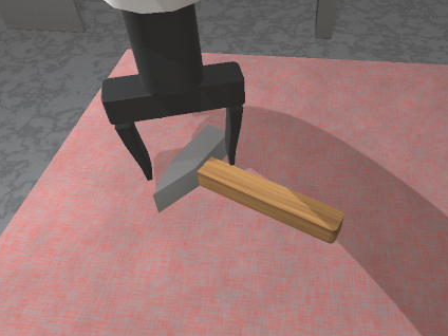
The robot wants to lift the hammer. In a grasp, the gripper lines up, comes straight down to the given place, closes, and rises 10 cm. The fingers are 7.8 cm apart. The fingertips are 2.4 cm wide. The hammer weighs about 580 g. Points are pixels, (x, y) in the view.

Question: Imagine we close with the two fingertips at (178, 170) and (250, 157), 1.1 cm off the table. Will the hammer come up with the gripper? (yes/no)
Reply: no
